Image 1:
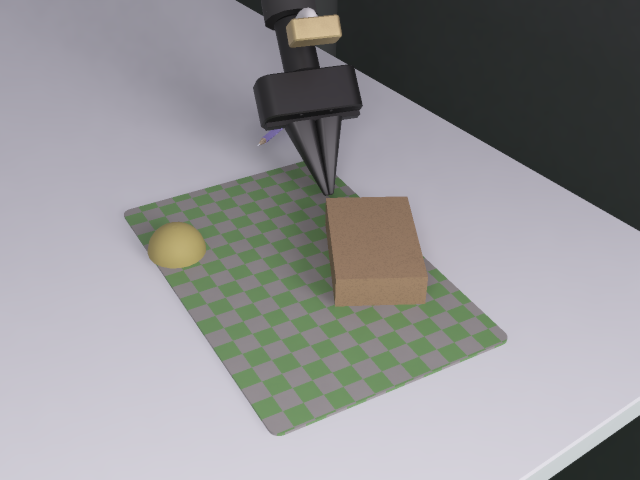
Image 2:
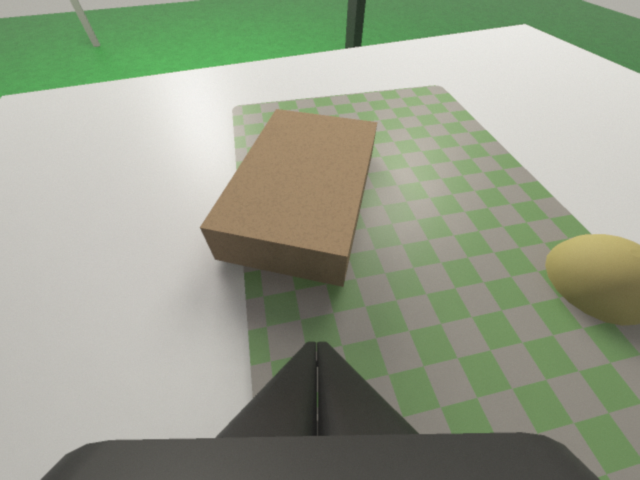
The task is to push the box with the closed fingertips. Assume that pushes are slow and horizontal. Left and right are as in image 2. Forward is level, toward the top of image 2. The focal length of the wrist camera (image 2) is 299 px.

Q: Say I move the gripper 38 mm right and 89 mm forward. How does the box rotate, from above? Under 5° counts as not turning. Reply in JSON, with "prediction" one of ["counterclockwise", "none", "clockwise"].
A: {"prediction": "counterclockwise"}

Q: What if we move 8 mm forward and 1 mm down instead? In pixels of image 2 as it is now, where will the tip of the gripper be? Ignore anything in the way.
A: (316, 329)
